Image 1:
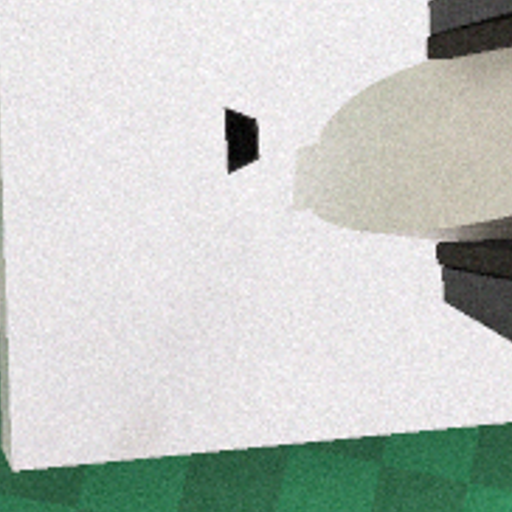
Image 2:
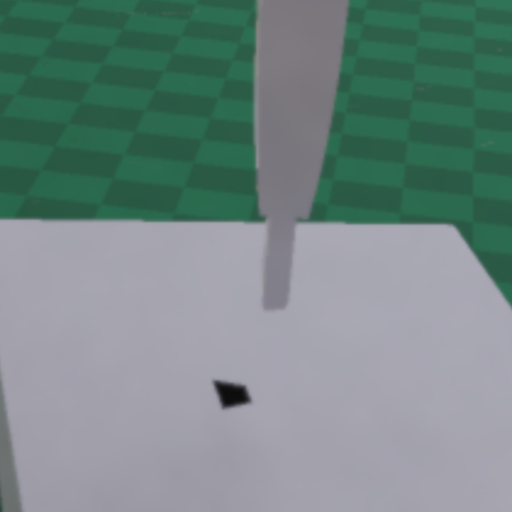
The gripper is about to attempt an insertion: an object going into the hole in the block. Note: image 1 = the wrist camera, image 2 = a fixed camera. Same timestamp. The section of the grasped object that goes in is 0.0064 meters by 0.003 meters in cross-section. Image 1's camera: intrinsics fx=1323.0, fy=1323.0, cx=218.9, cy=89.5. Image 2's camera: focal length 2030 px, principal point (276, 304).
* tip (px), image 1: (305, 181)
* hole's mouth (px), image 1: (242, 140)
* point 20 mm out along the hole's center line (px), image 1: (296, 131)
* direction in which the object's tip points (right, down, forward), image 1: [-0.24, 0.12, 0.96]
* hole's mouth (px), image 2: (233, 394)
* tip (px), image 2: (273, 303)
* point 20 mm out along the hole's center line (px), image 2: (248, 234)
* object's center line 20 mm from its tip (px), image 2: (289, 131)
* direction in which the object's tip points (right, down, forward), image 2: [-0.08, 0.92, 0.38]
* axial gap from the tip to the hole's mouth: 13.8 mm
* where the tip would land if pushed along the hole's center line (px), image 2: (262, 413)
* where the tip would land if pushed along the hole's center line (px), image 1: (266, 183)
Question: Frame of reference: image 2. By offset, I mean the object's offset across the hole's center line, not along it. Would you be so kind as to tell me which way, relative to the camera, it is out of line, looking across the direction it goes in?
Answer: Toward the camera
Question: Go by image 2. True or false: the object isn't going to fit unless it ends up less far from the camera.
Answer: False
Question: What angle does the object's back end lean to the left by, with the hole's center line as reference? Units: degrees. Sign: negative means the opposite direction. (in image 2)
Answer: +0.5
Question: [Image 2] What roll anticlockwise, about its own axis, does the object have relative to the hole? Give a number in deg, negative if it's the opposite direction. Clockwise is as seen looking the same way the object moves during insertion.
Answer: -9.6
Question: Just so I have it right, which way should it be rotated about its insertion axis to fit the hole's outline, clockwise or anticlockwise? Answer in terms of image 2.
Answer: Anticlockwise
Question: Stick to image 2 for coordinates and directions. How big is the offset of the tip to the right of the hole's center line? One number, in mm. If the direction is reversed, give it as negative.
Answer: +3.6
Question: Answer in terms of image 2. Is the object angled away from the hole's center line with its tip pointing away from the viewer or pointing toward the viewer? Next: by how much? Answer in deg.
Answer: 2.2° toward
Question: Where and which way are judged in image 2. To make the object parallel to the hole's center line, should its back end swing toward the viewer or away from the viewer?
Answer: toward
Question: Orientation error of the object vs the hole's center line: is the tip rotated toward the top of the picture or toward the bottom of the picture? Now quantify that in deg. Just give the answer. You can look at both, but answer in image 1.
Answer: 2.2° down
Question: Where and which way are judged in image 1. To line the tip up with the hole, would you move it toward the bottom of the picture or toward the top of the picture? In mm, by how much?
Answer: 5.0 mm up
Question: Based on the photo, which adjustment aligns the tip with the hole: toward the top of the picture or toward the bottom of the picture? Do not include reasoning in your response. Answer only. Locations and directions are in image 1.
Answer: up
